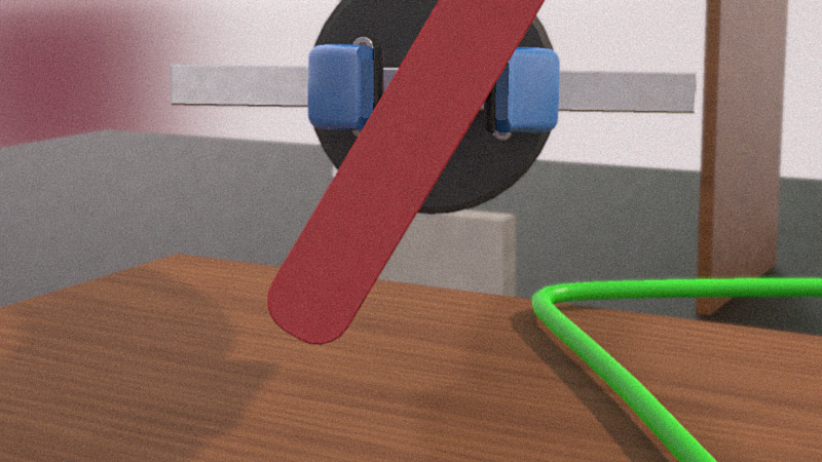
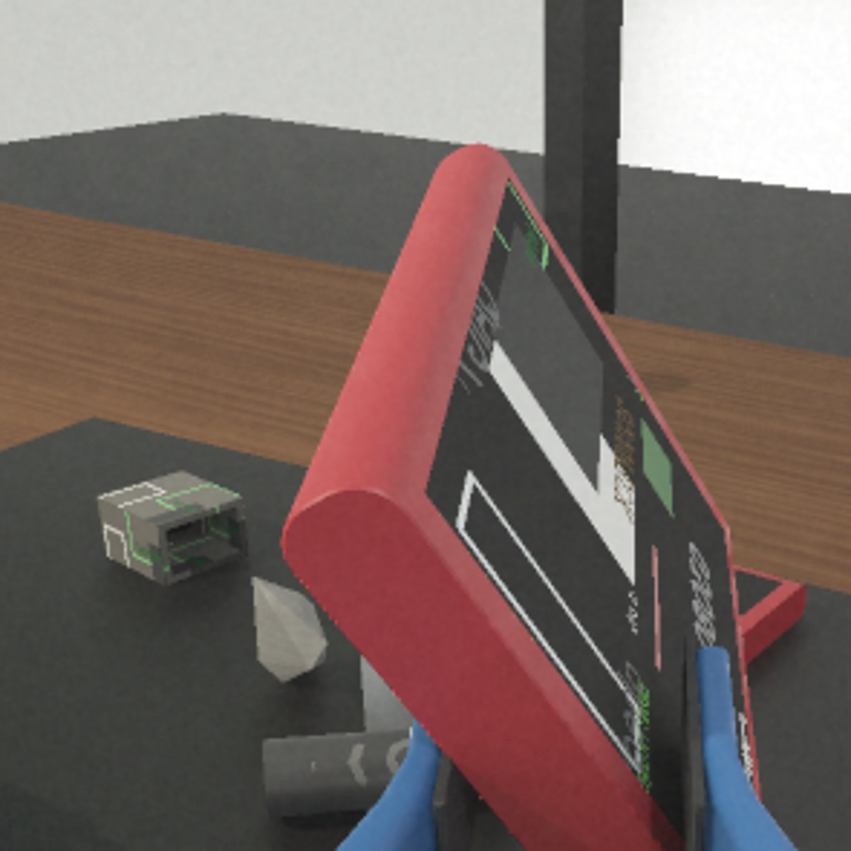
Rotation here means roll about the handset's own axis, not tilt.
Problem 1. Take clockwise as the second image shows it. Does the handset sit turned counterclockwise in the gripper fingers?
yes

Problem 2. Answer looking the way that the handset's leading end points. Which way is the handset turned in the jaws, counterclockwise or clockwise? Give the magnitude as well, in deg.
counterclockwise, 30°

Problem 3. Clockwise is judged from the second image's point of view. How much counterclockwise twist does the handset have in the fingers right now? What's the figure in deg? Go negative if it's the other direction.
30

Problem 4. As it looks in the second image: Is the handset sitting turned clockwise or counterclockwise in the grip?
counterclockwise
